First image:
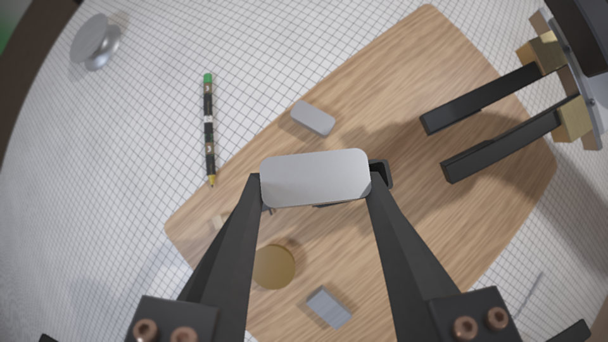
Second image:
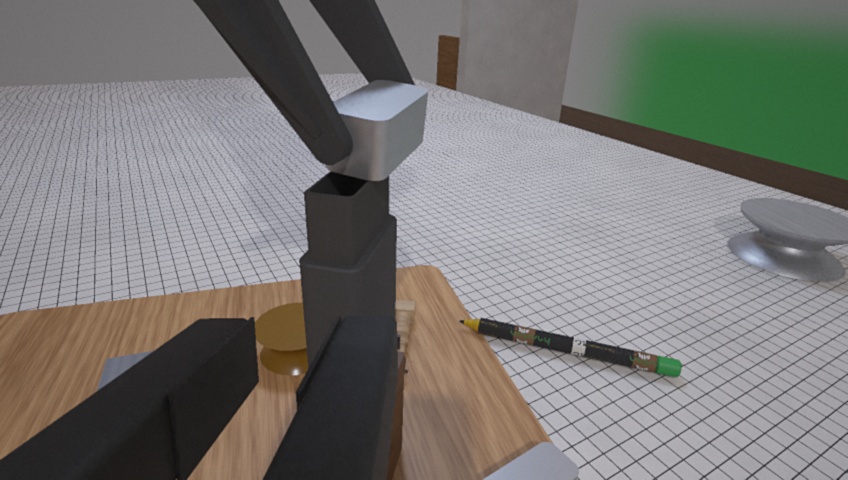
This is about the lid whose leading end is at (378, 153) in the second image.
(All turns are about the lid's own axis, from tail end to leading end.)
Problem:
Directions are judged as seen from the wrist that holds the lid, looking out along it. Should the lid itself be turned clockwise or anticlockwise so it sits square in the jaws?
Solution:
Clockwise
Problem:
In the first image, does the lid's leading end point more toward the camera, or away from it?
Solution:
Away
